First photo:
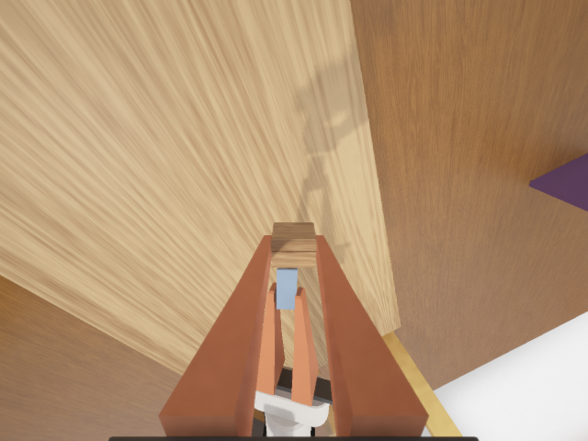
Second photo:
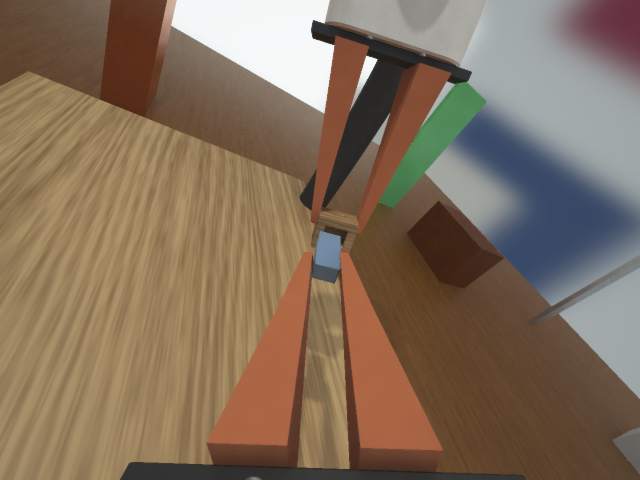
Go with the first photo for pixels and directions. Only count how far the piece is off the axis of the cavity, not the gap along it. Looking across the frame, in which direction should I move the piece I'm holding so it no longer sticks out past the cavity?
To the right.

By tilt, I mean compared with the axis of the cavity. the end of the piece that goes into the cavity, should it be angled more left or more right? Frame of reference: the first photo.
left

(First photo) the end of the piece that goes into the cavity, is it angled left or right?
right

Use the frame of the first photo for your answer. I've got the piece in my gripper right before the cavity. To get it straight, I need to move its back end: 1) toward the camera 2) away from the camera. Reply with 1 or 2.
1

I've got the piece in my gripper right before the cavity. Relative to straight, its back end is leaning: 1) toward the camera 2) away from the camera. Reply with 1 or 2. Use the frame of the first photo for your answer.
2
